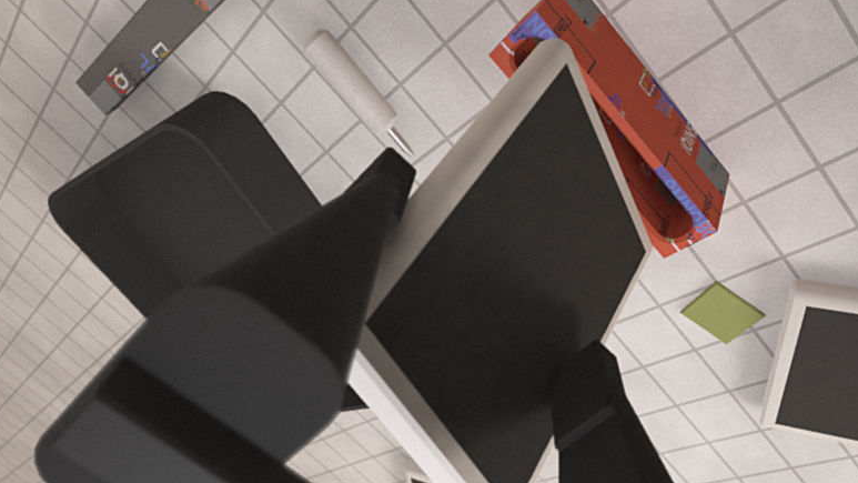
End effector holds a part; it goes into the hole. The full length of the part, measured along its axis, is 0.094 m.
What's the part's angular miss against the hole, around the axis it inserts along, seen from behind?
21 degrees clockwise
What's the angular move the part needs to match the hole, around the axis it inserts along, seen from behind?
21 degrees counterclockwise
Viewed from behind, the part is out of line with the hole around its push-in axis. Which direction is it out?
Clockwise
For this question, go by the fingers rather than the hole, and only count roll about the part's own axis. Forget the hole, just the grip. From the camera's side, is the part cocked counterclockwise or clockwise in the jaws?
clockwise
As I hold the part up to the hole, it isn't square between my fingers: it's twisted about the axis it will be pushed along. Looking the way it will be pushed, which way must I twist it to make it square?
Counterclockwise
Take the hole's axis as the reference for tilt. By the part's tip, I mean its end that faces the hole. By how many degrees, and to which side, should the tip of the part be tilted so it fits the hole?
4° to the left
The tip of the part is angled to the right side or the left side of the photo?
It is angled to the right side.
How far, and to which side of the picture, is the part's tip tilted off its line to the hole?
4° to the right
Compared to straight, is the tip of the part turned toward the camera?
Yes
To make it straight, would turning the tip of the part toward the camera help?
No
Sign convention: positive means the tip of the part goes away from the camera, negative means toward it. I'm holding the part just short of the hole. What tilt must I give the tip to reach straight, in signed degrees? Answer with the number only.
11
